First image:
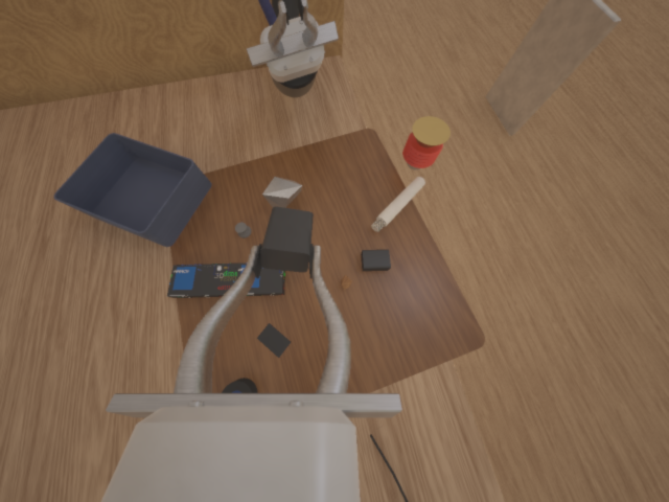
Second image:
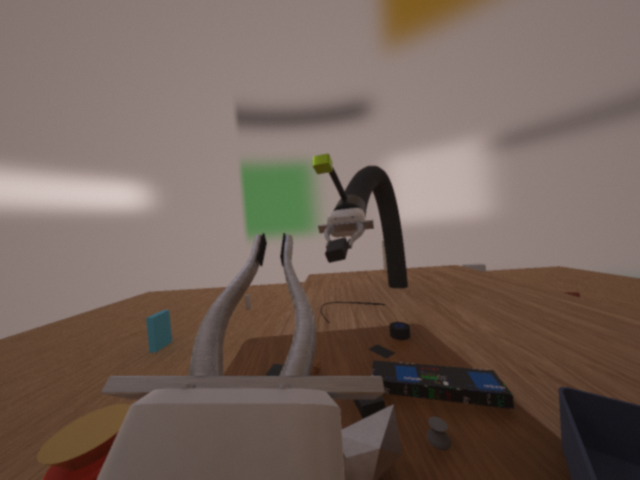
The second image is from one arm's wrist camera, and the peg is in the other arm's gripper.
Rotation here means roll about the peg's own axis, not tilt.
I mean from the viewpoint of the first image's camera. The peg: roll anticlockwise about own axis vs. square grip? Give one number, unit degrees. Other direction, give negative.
-10.8
